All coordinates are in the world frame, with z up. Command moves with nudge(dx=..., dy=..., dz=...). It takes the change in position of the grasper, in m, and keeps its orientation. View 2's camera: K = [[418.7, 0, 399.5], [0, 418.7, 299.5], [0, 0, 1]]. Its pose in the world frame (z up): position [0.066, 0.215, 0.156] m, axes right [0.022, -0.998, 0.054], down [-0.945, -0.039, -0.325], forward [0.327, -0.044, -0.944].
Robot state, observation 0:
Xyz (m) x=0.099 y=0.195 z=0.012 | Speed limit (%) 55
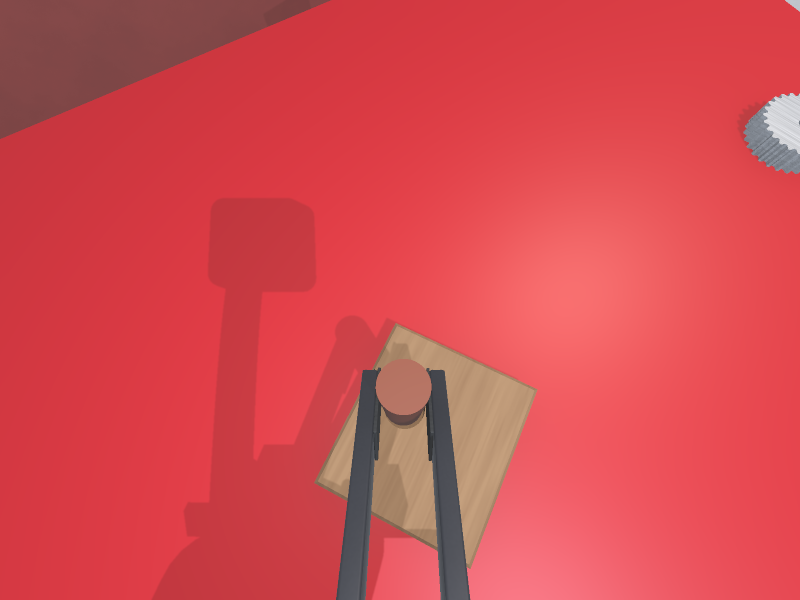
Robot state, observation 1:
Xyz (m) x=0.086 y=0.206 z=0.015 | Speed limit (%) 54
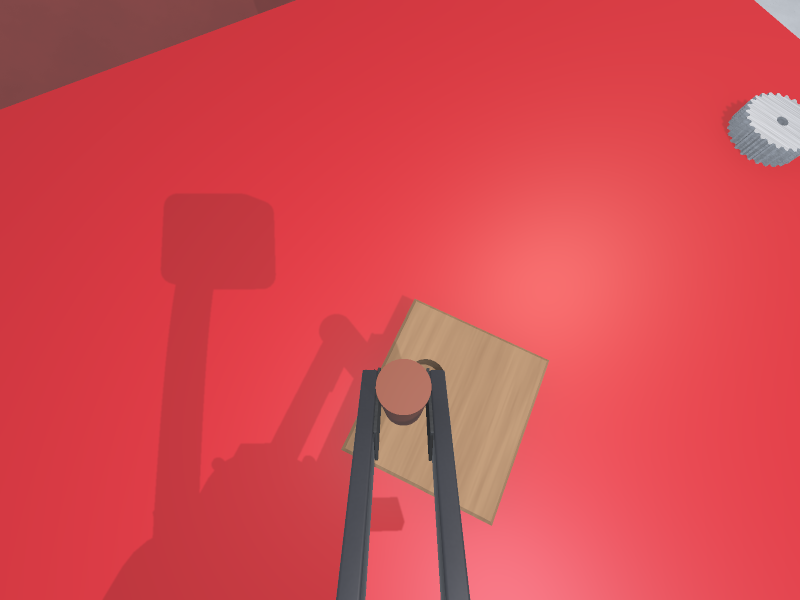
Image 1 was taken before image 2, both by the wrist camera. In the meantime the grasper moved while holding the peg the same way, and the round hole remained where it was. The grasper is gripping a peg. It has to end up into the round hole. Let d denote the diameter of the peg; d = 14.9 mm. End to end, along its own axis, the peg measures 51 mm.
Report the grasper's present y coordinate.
0.206
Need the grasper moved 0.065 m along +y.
nudge(dx=0.000, dy=0.065, dz=0.000)
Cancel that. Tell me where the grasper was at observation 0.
x=0.099 y=0.195 z=0.012
